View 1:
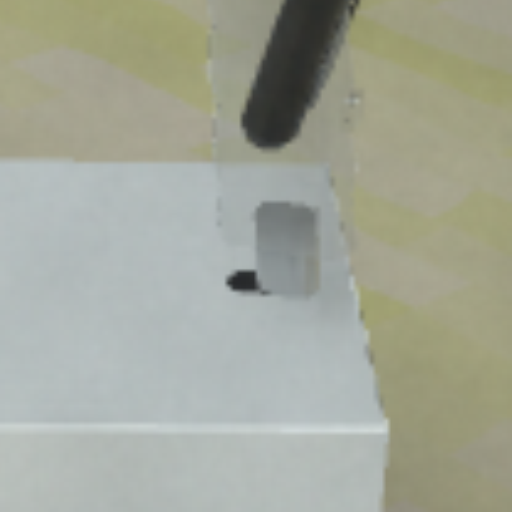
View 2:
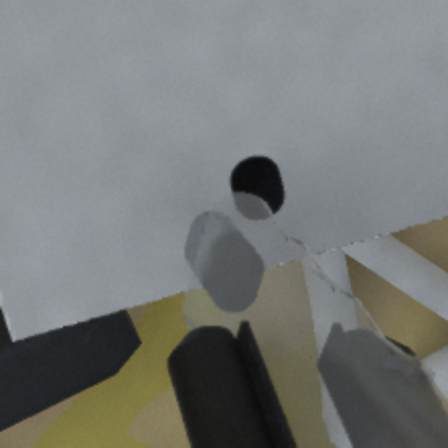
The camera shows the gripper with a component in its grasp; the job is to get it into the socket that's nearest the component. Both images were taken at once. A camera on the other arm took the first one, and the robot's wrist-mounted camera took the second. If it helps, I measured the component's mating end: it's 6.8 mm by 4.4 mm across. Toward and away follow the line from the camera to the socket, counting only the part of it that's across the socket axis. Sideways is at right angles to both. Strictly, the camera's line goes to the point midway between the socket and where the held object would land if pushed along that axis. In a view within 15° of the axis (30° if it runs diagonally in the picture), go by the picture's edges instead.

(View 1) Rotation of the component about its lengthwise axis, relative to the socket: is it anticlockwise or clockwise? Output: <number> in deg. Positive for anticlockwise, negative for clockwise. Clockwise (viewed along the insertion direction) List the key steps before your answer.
Across its tip, its midline runs from (259, 281) to (318, 292)
Matched to the socket, that would run from (256, 289) to (320, 285)
So it's rolled about 30° clockwise
=> -30
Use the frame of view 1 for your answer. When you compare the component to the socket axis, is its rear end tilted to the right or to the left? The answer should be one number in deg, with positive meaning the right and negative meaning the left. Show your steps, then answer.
Tip at (288, 287)
10 mm back along its center line: (285, 200)
If it were straight, that would be at (294, 200)
The difference has a component of 9.1 px to the left
At about 9.82 px/mm, that's 9.1 / 9.82 = 0.9 mm
Its rear end leans asin(0.9 / 10) = 5° that way, so its tip points to the right
=> -5
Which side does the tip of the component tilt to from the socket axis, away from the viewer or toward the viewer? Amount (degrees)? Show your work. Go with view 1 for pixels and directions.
Tip at (288, 287)
10 mm back along its center line: (285, 200)
If it were straight, that would be at (294, 200)
The difference has a component of 0.2 px away from the viewer
At about 4.35 px/mm, that's 0.2 / 4.35 = 0.0 mm
Its rear end leans asin(0.0 / 10) = 0° that way
=> 0°
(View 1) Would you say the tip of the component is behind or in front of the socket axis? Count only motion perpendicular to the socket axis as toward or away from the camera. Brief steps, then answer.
View 1: tip at (288, 287), socket at (262, 282)
View 2: tip at (207, 240), socket at (257, 188)
Let g be the gap along the axis, d the offset away from view 1's camera, and s the offset to the right in view 1
s ≈ 2.9 mm
In view 1 it looks -0.3 mm out along the axis: 0.88 g + 0.47 d = -0.3
In view 2 it looks -7.3 mm across the axis (right is positive): 0.88 d - 0.48 s = -7.3
Solving: g = 3.2 mm, d = -6.7 mm
=> in front
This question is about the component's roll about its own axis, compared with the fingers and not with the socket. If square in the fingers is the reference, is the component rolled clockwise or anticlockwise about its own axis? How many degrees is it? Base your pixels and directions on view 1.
clockwise, 10°
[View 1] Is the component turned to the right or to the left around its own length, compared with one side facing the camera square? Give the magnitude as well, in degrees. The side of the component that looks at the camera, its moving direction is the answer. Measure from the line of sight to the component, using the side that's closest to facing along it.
Hard to tell from this view: somewhere between 52° left and 16° left. I'd look again from closer, or from another side.
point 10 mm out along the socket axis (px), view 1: (267, 198)
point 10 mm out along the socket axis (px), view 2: (297, 238)
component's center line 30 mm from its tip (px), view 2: (342, 418)
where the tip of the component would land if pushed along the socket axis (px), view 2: (197, 224)
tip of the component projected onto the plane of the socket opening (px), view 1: (286, 314)
